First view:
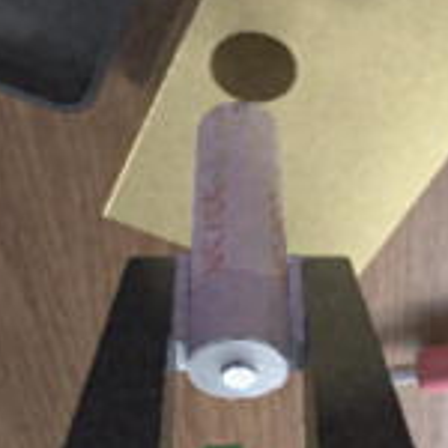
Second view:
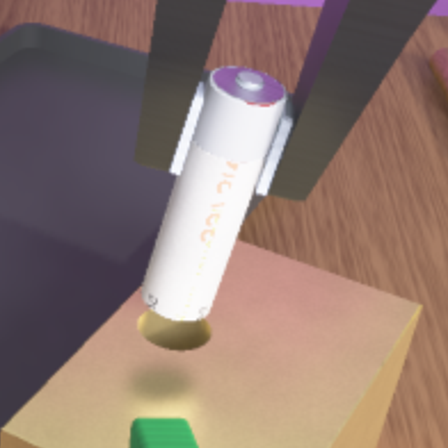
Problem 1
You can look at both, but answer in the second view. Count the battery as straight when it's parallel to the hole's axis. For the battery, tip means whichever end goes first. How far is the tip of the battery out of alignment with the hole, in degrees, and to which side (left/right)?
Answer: 7 degrees, left
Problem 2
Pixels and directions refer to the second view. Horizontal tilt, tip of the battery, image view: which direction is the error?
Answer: Left
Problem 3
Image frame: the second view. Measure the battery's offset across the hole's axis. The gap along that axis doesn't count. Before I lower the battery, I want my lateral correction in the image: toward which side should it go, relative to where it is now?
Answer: The right.
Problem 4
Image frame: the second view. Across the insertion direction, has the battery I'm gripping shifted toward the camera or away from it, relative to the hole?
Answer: It has shifted toward the camera.
